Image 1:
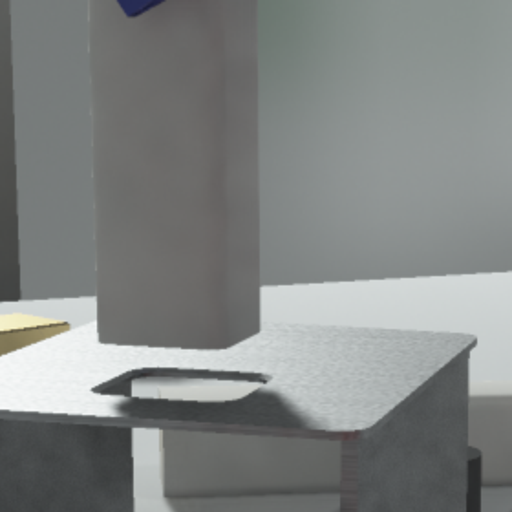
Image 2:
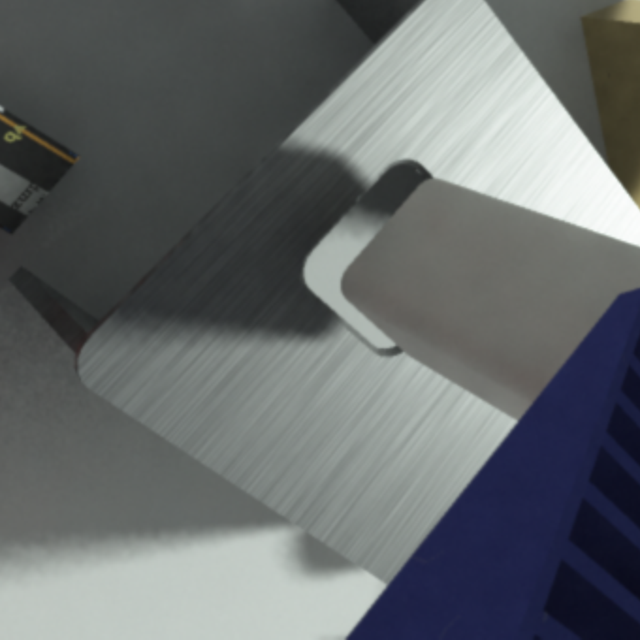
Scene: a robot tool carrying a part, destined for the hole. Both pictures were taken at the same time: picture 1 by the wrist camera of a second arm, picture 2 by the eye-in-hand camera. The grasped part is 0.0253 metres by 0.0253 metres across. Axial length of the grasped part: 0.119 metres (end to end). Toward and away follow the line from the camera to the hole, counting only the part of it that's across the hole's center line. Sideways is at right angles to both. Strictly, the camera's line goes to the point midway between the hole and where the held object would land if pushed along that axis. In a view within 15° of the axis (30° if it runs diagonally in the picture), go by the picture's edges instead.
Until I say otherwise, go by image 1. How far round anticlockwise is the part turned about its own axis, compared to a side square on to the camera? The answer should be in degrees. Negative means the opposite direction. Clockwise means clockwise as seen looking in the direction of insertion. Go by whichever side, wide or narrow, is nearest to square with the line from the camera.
-20
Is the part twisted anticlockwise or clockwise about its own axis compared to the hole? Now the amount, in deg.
0°
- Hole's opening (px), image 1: [183, 383]
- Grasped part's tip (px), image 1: [181, 336]
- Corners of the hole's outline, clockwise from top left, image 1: [86, 392], [142, 366], [274, 374], [229, 401]
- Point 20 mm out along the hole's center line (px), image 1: [182, 279]
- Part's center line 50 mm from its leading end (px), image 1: [176, 67]
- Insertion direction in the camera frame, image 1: [-0.03, 0.97, 0.22]
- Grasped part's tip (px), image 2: [428, 269]
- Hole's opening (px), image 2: [399, 258]
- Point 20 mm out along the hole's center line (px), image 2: [460, 287]
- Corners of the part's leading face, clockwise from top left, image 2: [433, 168], [511, 255], [422, 368], [330, 285]
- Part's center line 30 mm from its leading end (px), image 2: [532, 317]
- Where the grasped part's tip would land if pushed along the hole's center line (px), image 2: [401, 256]
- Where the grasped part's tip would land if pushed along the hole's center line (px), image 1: [181, 383]
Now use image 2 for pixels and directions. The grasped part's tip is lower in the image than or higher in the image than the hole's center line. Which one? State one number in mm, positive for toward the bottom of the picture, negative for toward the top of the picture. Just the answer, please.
-0.4
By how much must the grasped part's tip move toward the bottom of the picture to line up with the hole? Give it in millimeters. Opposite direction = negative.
0.4
